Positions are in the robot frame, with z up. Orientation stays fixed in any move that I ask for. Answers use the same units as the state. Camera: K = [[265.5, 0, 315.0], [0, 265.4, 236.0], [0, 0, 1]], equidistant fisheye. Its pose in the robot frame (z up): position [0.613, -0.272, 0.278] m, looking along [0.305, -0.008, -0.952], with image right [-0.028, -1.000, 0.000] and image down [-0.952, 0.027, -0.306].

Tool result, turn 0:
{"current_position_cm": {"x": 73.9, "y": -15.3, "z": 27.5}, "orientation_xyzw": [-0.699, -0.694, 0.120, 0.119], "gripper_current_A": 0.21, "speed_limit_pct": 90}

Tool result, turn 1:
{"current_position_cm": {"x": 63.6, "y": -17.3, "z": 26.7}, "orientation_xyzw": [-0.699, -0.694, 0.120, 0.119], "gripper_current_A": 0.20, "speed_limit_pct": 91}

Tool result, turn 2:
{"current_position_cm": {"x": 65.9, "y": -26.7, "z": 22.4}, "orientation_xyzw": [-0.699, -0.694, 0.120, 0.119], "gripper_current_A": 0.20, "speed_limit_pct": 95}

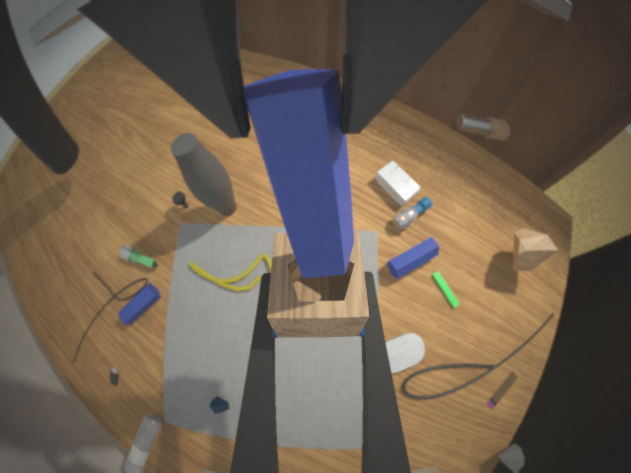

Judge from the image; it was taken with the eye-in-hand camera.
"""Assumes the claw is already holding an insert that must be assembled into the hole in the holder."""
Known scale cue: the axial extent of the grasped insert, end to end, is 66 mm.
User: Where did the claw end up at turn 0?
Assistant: {"x": 73.9, "y": -15.3, "z": 27.5}

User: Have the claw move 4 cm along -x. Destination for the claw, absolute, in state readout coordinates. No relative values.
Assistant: {"x": 61.9, "y": -26.7, "z": 22.4}

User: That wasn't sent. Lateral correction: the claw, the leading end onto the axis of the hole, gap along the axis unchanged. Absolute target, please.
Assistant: {"x": 65.7, "y": -26.6, "z": 22.5}
